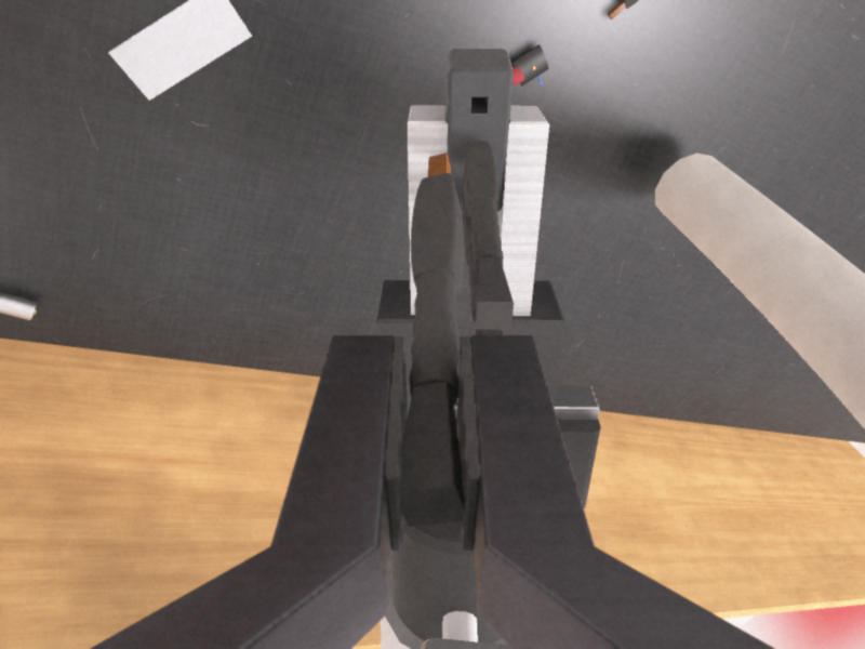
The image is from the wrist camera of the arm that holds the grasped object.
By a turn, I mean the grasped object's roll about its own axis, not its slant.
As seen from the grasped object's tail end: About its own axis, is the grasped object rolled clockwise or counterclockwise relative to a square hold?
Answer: counterclockwise
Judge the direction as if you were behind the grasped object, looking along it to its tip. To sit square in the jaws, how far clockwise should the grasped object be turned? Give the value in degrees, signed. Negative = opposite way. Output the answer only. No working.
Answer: +14
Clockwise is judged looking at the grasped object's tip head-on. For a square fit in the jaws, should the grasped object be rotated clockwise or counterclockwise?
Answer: counterclockwise
